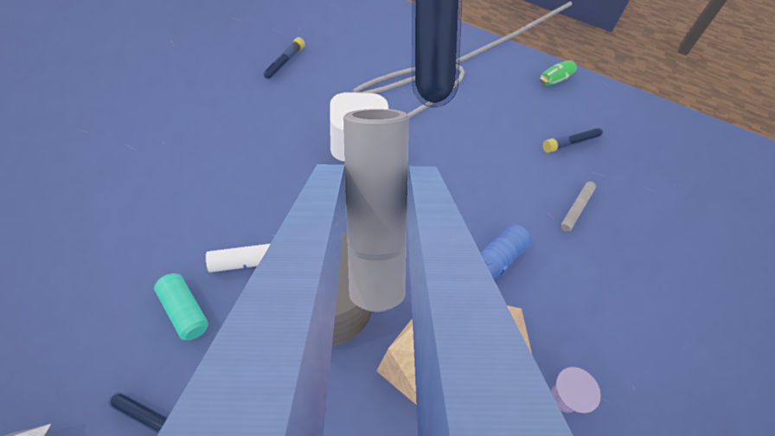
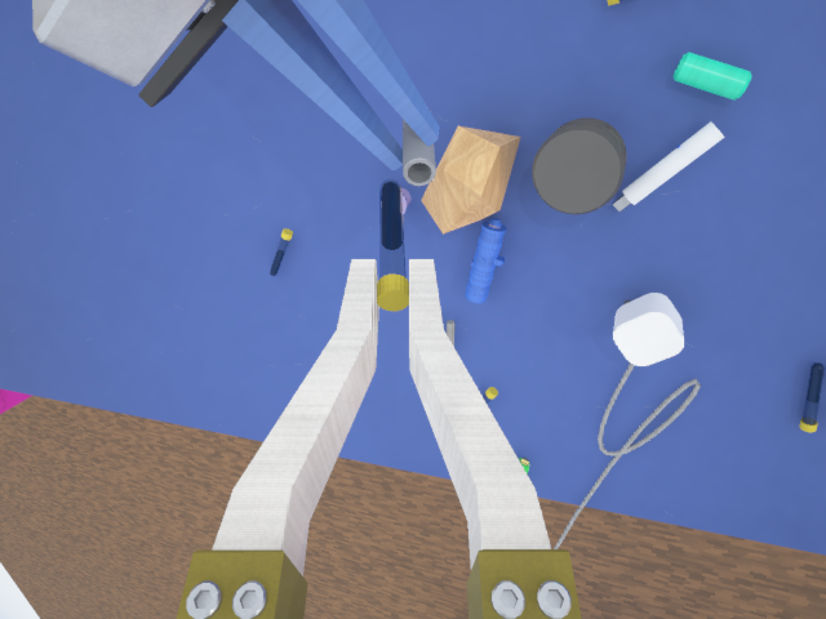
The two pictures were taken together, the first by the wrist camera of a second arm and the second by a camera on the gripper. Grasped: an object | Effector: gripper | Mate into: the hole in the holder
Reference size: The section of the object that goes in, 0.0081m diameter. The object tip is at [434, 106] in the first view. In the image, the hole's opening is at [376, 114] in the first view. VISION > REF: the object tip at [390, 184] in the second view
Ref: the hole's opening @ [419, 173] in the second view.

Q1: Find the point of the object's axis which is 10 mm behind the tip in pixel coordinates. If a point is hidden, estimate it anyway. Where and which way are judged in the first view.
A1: [435, 45]

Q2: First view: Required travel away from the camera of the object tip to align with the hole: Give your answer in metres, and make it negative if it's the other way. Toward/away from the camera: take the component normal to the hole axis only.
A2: 0.004

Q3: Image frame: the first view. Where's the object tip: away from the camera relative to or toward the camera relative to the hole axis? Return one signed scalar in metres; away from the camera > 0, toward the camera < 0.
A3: -0.004

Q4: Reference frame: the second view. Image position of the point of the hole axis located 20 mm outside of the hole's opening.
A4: [421, 208]

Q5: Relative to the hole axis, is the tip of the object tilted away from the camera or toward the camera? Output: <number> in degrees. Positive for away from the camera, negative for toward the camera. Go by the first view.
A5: -1

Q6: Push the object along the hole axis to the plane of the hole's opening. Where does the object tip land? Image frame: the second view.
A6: [390, 180]

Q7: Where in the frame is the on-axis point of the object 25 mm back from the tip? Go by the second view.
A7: [391, 229]

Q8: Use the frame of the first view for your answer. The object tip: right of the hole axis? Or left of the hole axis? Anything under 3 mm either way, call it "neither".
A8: Right

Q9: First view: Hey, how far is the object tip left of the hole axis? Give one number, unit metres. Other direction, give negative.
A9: -0.010

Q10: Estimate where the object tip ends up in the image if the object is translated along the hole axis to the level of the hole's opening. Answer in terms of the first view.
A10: [433, 119]
